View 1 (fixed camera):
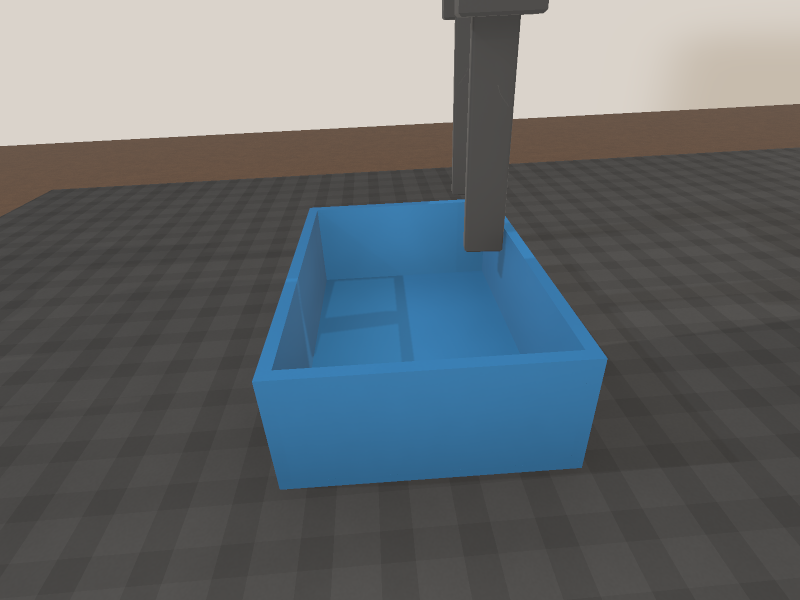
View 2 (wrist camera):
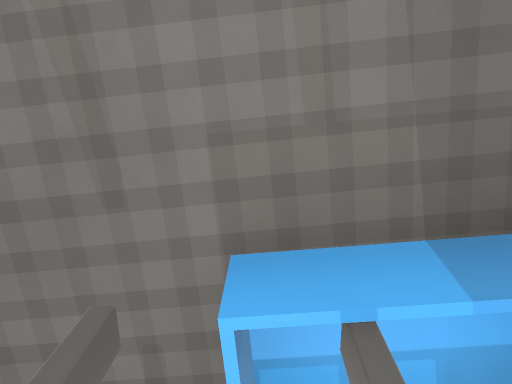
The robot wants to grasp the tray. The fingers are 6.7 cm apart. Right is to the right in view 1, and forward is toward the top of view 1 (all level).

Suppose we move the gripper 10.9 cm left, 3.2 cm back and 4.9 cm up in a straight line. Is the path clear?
Yes
